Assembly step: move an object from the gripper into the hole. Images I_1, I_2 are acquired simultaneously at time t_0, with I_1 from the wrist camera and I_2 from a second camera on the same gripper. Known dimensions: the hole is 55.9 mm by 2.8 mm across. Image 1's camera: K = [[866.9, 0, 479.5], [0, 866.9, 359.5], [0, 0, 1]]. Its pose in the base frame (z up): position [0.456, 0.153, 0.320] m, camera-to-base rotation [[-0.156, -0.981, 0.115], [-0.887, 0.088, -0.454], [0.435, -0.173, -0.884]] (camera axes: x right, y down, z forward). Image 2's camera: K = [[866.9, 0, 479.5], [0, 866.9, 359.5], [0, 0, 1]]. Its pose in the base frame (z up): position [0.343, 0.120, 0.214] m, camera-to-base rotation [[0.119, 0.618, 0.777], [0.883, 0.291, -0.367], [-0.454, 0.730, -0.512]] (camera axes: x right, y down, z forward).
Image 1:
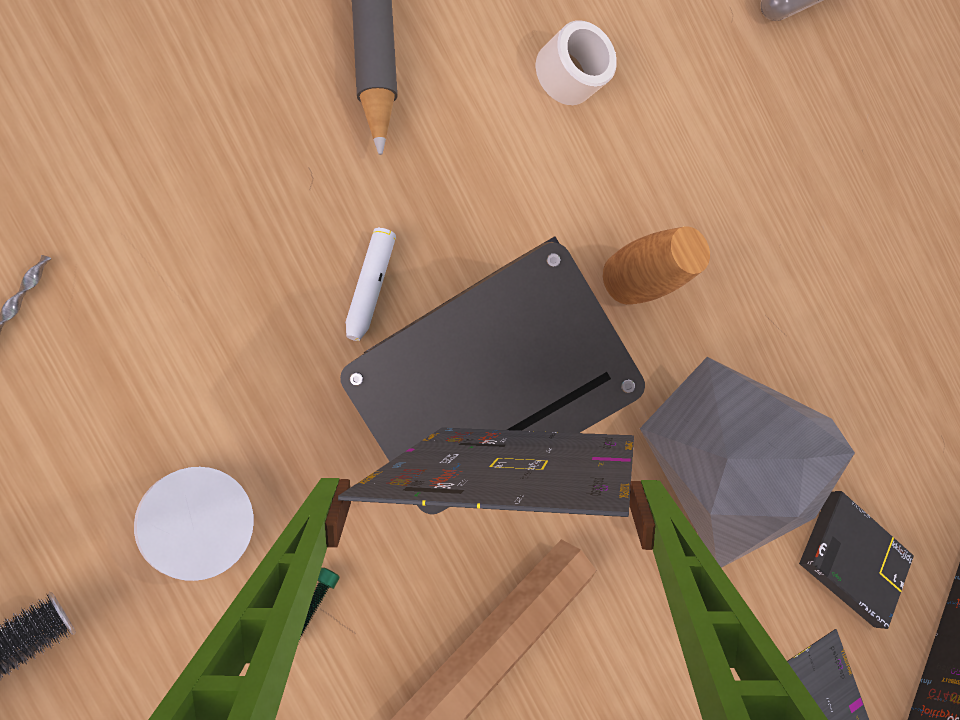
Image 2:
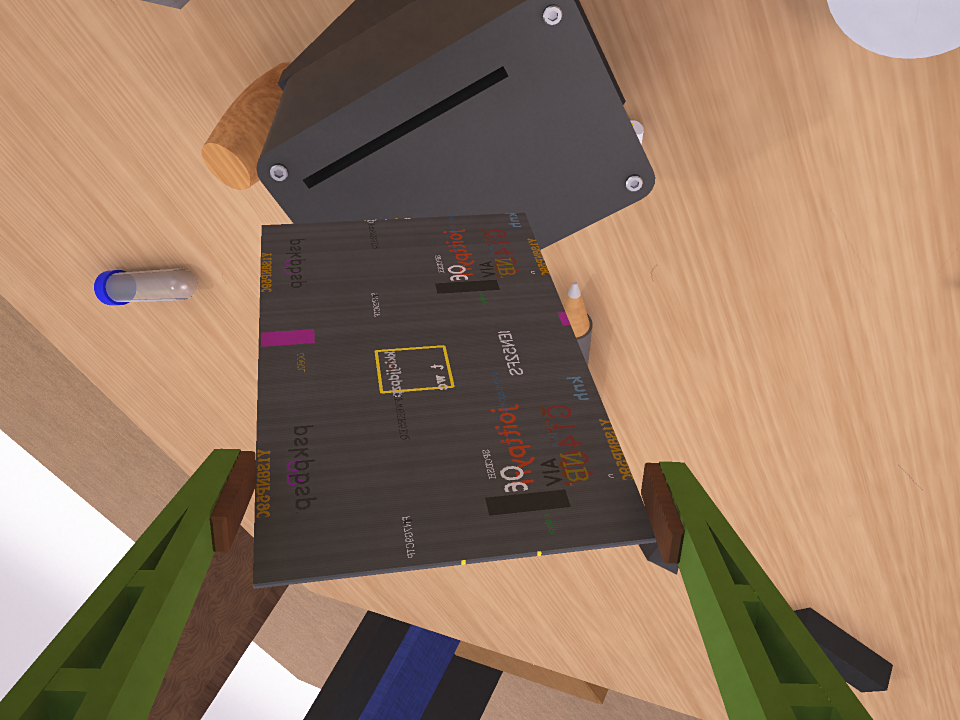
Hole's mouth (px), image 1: (533, 418)
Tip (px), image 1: (536, 432)
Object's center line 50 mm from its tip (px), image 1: (508, 467)
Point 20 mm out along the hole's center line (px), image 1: (533, 432)
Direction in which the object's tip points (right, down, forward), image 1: [0.19, -0.07, 0.98]
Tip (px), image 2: (396, 220)
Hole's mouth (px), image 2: (402, 129)
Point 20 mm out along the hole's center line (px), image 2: (400, 165)
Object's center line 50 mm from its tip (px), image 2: (427, 381)
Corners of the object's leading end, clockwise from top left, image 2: (268, 224), (518, 212), (517, 216), (269, 228)
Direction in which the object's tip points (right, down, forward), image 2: [-0.17, -0.65, 0.74]
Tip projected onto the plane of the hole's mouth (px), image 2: (400, 145)
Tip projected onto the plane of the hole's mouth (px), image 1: (535, 406)

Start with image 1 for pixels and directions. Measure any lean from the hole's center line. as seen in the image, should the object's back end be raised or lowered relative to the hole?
it should be lowered.

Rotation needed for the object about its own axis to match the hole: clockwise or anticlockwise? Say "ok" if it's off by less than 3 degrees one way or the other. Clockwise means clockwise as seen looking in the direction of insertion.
Anticlockwise

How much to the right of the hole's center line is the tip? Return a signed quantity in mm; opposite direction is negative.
0.6

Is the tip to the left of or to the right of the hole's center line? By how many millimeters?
Right, 0.6 mm

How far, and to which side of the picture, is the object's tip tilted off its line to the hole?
7° to the right

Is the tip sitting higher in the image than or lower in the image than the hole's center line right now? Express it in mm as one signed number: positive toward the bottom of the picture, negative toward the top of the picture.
-4.0

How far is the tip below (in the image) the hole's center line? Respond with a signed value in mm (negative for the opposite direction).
-4.0
